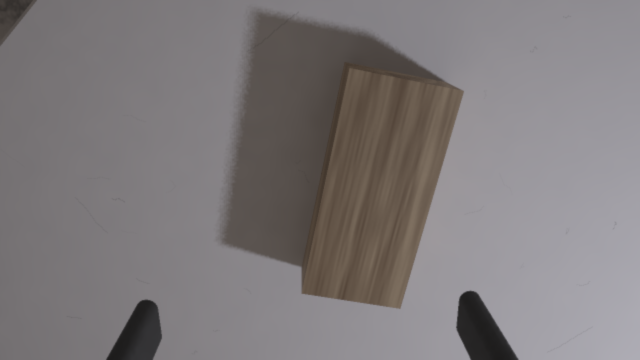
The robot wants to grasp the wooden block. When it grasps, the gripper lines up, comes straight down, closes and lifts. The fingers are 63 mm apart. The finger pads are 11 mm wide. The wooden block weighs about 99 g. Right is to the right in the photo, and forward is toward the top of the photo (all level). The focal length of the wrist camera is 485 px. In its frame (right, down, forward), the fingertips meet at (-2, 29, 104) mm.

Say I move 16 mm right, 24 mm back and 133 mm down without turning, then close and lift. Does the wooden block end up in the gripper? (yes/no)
no

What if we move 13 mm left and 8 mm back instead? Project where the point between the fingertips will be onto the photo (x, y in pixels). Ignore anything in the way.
(251, 348)
